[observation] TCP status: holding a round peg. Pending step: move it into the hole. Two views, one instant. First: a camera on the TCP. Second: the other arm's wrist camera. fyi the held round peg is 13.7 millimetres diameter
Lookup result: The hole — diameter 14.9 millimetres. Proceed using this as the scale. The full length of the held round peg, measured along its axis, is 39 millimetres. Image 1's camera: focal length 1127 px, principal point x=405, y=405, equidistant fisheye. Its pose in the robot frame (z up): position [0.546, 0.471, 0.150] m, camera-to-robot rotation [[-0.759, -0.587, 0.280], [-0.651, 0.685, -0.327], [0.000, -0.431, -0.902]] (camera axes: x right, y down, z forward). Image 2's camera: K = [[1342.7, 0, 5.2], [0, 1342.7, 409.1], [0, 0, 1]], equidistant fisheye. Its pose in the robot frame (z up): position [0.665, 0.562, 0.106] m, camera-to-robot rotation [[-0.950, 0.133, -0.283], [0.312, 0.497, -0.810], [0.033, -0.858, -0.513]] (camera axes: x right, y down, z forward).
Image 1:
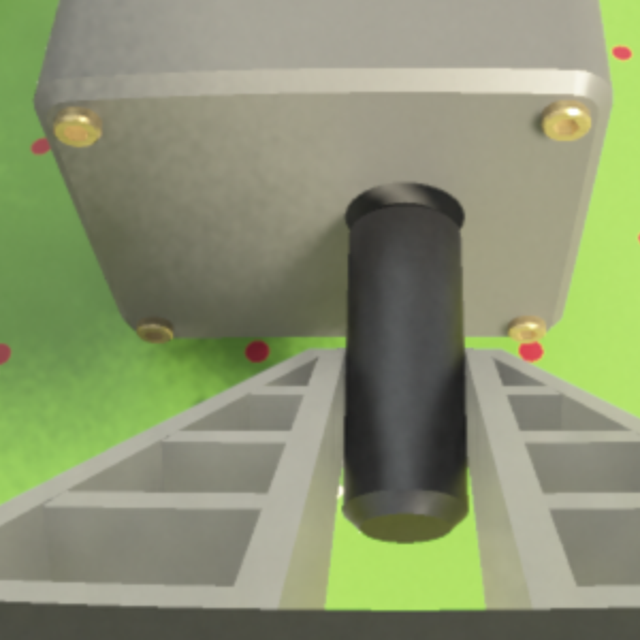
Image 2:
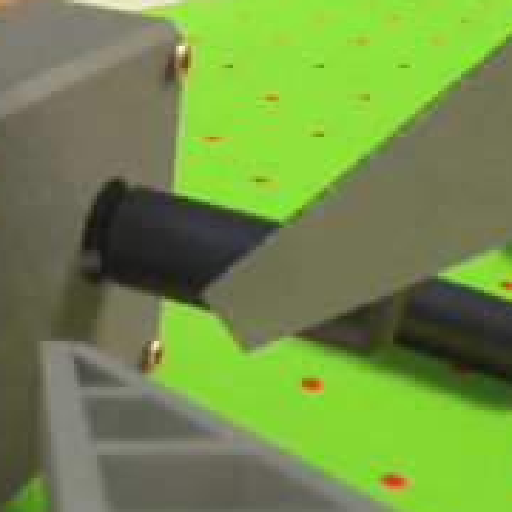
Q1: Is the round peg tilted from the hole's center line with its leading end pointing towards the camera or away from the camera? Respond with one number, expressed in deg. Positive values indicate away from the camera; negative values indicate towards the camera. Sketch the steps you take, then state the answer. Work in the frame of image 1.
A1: Leading end at x=405, y=225
30 mm back along its center line: x=405, y=451
If it were straight, that would be at x=405, y=451
The difference has a component of 0.0 px away from the camera
At about 3.58 px/mm, that's 0.0 / 3.58 = 0.0 mm
Its back end leans asin(0.0 / 30) = 0° that way
Answer: 0
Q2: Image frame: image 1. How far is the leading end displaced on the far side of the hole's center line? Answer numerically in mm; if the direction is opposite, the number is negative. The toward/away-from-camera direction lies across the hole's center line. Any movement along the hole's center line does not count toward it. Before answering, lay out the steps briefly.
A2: Image 1: leading end at x=405, y=225, hole at x=404, y=218
Image 2: leading end at x=115, y=231, hole at x=107, y=231
Let g be the gap along the axis, d the offset away from image 1's camera, and s the offset to the right in image 1
s ≈ 0.0 mm
In image 1 it looks 0.9 mm out along the axis: 0.82 g + 0.57 d = 0.9
In image 2 it looks -0.2 mm across the axis (down is positive): 0.9 d - 0.43 s = -0.2
Solving: g = 1.3 mm, d = -0.2 mm
Answer: -0.2
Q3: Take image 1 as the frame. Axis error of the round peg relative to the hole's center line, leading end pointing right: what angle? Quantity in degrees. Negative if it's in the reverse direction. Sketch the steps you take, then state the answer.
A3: Leading end at x=405, y=225
30 mm back along its center line: x=405, y=451
If it were straight, that would be at x=405, y=451
The difference has a component of 0.3 px right
At about 9.08 px/mm, that's 0.3 / 9.08 = 0.0 mm
Its back end leans asin(0.0 / 30) = 0° that way
Answer: 0
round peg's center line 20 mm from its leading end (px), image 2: x=254, y=269
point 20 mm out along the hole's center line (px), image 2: x=245, y=268
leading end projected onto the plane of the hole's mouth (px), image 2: x=107, y=229
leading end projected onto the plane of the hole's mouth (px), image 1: x=405, y=217
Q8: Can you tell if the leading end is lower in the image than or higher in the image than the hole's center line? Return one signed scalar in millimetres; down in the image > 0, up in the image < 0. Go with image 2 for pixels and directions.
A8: -0.2
